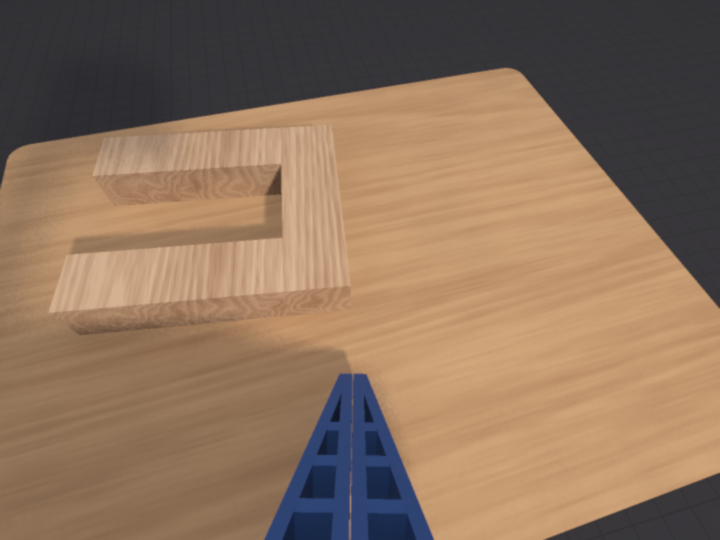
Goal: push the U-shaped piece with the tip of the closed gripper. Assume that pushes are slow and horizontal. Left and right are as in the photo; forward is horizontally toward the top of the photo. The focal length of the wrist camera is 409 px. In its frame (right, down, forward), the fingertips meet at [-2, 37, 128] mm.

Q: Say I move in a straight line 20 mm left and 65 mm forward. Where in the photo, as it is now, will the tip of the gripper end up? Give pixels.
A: [302, 223]

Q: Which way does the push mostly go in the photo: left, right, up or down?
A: up

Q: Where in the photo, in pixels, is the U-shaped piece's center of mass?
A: [235, 217]

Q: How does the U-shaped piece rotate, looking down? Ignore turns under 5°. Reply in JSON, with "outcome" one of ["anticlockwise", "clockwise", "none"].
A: {"outcome": "anticlockwise"}

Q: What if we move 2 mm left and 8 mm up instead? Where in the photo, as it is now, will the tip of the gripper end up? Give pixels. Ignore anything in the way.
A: [345, 379]

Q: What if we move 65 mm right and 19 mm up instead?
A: [586, 369]
